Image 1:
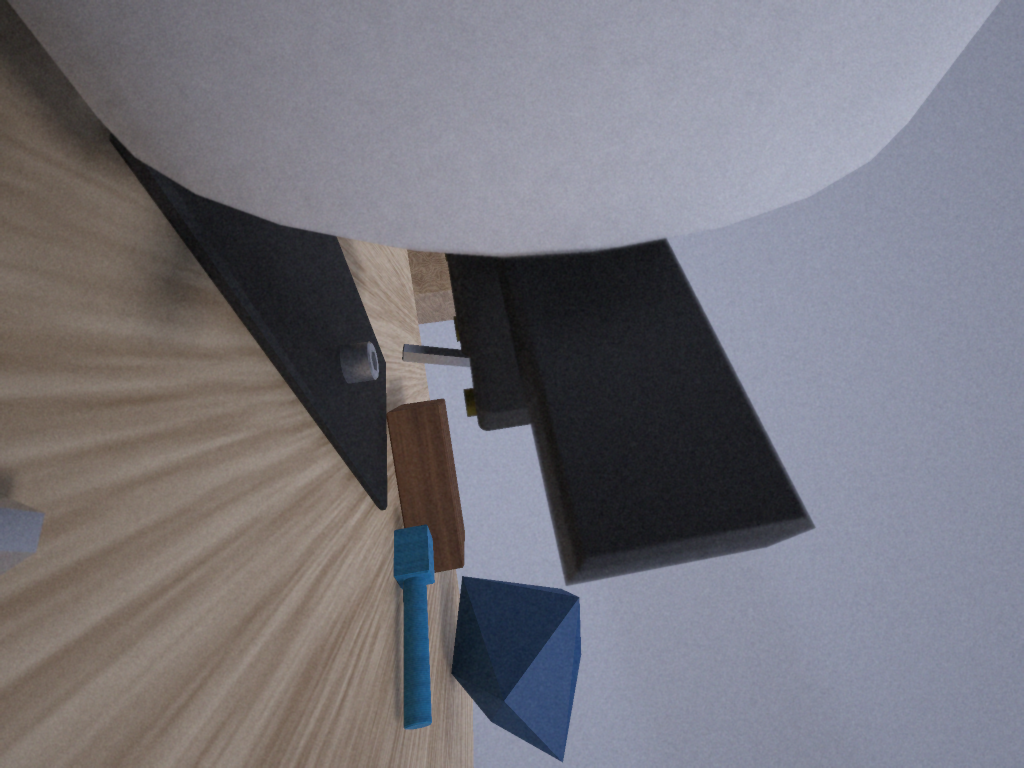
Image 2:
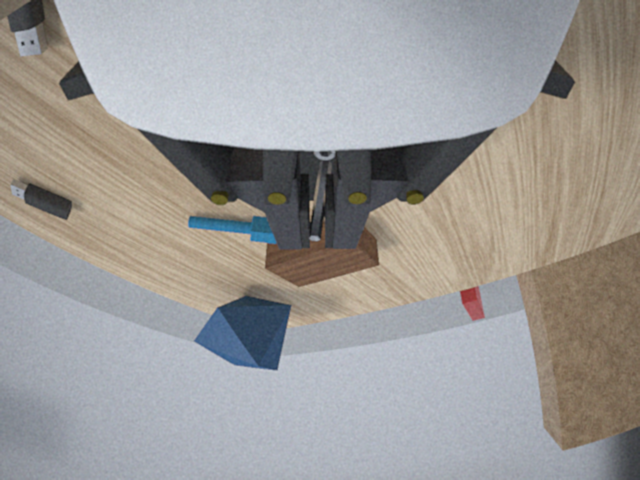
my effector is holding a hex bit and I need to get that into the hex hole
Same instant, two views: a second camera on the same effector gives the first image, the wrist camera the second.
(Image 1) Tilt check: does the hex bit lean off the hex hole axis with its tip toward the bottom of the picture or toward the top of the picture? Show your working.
Tip at (402, 352)
10 mm back along its center line: (446, 356)
If it were straight, that would be at (445, 346)
The difference has a component of 10.1 px toward the bottom of the picture
At about 4.26 px/mm, that's 10.1 / 4.26 = 2.4 mm
Its back end leans asin(2.4 / 10) = 14° that way, so its tip points toward the top of the picture
=> Up
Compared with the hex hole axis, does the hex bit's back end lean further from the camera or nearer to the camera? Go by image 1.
Further
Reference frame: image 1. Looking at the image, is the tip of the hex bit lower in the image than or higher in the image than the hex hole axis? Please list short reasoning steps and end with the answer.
Tip at (402, 352), hex hole at (374, 360)
Gap along the axis ≈ 6.9 mm
Pushed straight in, it lands at (372, 356)
Its miss has a component of 3.9 px toward the top of the picture
Scale that way ≈ 4.33 px/mm
Offset = 3.9 / 4.33 = 0.9 mm
=> Higher
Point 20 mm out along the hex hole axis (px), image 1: (459, 348)
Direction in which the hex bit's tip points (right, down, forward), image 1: [-0.98, -0.09, -0.19]
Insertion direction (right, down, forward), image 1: [-0.98, 0.15, -0.09]
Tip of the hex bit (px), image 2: (326, 162)
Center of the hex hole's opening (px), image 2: (325, 152)
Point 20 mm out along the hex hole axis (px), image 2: (326, 191)
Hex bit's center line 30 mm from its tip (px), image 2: (314, 237)
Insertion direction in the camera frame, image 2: [-0.01, -0.86, 0.51]
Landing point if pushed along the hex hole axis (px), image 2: (325, 150)
